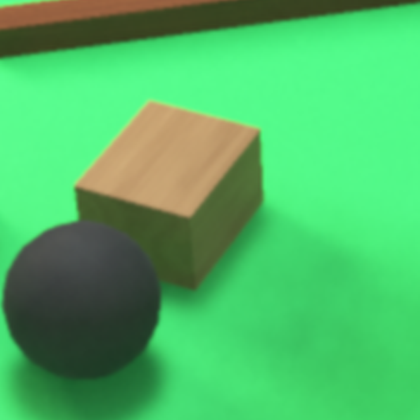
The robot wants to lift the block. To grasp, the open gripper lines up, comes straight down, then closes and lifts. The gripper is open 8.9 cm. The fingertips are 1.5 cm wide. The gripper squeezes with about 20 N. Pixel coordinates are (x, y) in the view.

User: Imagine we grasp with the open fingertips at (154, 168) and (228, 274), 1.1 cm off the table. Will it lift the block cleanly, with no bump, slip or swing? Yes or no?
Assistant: No
